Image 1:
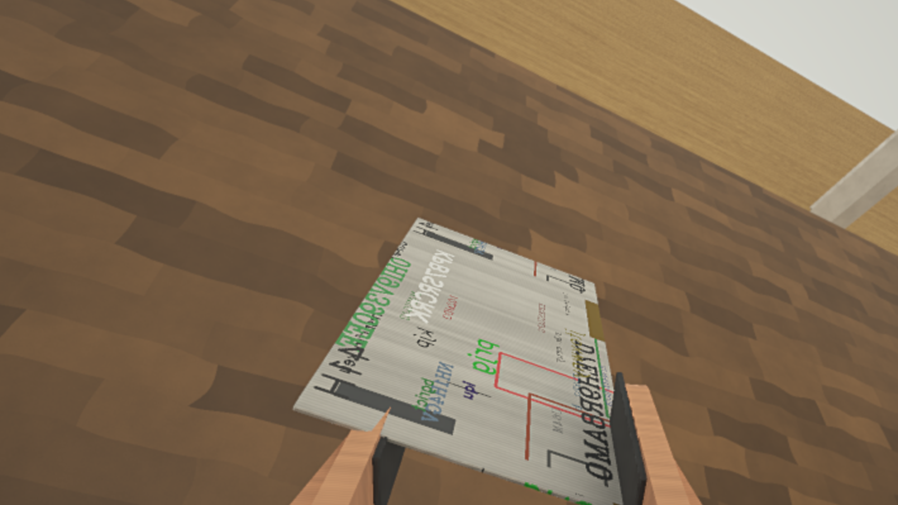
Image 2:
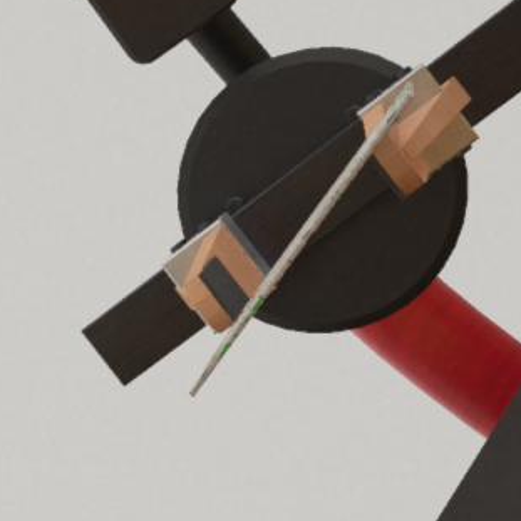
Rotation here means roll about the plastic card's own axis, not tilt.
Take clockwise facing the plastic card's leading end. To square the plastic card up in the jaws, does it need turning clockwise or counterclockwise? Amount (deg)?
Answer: Clockwise, 17°

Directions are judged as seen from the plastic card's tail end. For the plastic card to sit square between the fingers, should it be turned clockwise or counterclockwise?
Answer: Counterclockwise

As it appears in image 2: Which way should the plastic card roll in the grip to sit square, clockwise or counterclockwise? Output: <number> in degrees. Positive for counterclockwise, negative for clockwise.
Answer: -17

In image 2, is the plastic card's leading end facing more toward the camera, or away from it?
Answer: Toward
